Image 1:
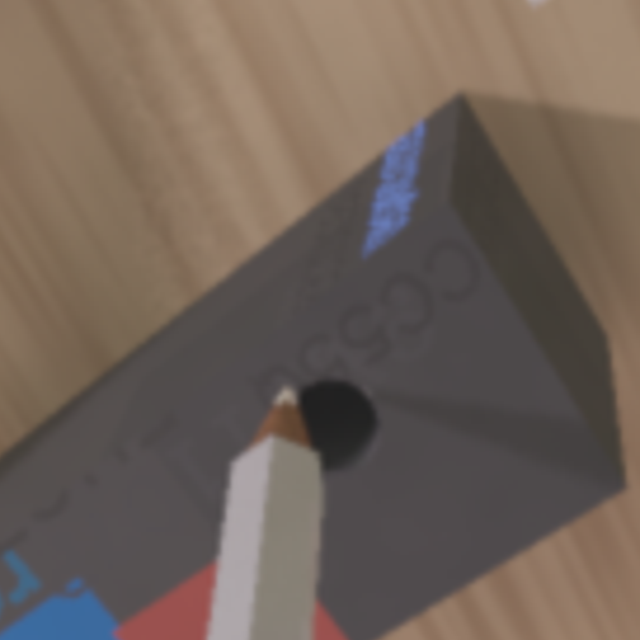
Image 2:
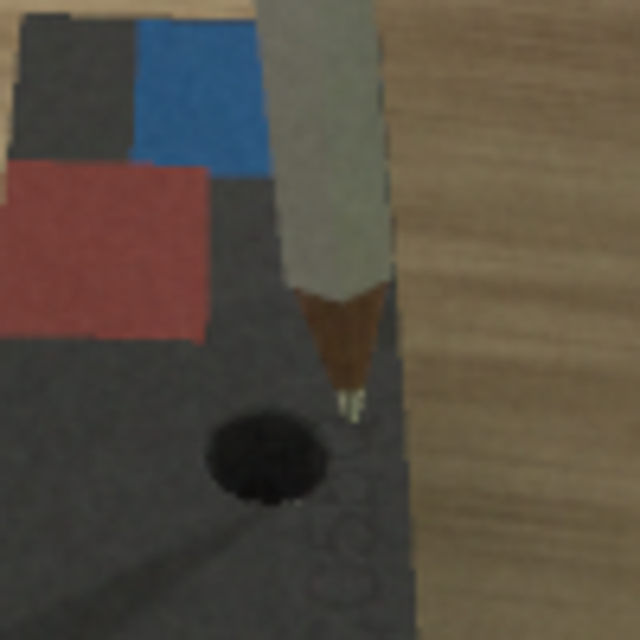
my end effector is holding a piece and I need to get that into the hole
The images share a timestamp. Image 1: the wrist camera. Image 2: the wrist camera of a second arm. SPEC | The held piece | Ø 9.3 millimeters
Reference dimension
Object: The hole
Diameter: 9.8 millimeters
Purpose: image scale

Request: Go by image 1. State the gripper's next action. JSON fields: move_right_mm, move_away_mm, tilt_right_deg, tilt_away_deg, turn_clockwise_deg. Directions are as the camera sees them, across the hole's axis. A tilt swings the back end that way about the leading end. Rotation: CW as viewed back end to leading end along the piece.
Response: {"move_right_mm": 5.2, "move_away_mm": 3.9, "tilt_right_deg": -5, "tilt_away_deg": -7, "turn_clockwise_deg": 0}
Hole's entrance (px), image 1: (331, 427)
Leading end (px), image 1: (287, 392)
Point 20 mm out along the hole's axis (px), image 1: (313, 505)
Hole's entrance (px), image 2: (266, 454)
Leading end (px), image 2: (351, 419)
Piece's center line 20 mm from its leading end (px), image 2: (335, 227)
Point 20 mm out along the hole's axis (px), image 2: (281, 275)
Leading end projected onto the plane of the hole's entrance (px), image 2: (347, 453)
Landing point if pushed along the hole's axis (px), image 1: (291, 378)
